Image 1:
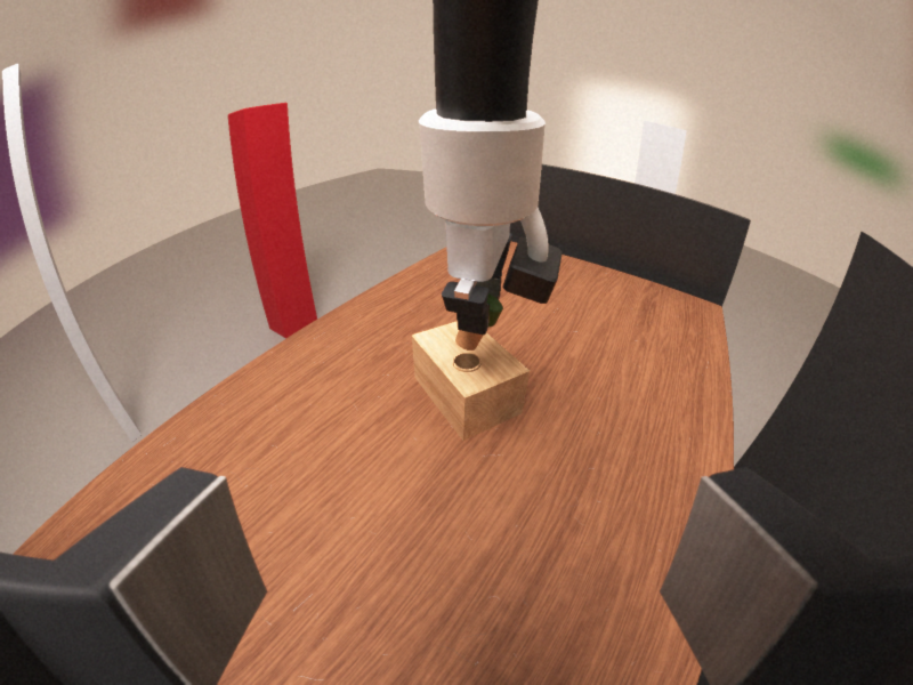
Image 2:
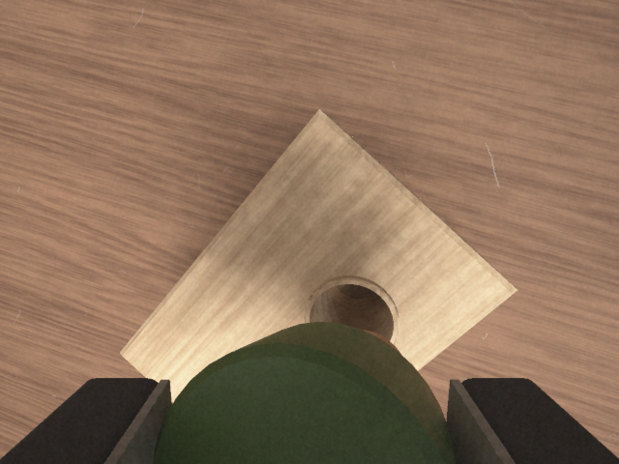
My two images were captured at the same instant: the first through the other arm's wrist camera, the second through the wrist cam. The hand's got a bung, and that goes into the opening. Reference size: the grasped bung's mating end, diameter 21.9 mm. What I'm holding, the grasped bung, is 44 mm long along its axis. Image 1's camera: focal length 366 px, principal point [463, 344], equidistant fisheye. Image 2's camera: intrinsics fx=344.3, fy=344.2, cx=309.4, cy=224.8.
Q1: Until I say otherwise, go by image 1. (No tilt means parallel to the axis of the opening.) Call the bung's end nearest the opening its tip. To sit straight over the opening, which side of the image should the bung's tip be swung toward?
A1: Right
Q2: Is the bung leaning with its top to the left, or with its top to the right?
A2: Top to the right
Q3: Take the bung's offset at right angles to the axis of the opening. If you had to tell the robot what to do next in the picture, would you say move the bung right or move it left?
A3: I'd say move it right.
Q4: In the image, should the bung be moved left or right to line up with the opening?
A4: Right
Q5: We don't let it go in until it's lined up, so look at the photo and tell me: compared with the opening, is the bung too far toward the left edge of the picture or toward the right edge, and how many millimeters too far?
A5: Toward the left edge, 1.5 mm
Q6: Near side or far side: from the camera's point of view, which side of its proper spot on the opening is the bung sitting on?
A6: Near side
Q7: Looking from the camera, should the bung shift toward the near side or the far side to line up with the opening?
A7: Far side
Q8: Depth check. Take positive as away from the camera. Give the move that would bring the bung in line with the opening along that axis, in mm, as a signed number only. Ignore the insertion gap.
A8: +3.7
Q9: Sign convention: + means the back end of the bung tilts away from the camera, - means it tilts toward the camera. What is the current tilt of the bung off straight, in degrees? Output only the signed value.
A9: +3
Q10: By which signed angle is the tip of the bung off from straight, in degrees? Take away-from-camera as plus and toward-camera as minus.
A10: -3°
